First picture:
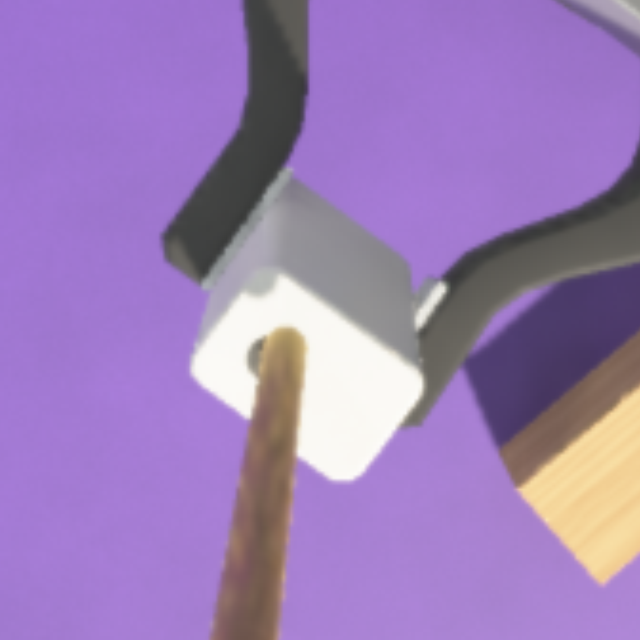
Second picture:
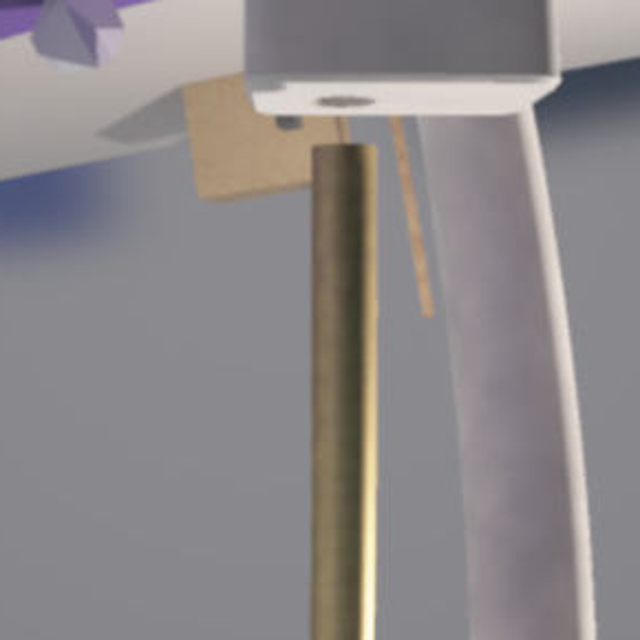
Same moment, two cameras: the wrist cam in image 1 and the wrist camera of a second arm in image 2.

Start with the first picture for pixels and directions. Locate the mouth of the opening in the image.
(270,359)
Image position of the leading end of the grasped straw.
(285,347)
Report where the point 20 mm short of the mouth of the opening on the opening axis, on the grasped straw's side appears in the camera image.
(258,430)
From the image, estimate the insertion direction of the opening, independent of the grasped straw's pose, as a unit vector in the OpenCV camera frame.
[0.00, -0.06, 1.00]
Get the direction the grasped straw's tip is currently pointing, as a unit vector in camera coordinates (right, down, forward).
[0.00, -0.06, 1.00]
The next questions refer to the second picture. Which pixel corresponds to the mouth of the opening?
(341,102)
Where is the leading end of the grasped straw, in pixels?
(343,147)
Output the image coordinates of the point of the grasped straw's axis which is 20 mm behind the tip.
(343,430)
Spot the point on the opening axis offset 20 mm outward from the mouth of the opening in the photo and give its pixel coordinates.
(342,373)
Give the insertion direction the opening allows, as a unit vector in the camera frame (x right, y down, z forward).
[0.00, -0.99, 0.11]
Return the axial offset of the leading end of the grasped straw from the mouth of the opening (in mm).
3.7
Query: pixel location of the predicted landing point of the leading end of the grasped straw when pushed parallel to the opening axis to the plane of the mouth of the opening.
(343,95)
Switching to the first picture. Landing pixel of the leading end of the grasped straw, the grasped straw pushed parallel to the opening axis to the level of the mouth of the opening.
(287,336)
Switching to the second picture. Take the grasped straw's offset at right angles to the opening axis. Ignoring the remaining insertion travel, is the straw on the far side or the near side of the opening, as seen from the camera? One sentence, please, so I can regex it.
It is on the near side.
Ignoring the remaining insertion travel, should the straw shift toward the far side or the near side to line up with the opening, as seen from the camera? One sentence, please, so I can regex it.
It should shift toward the far side.
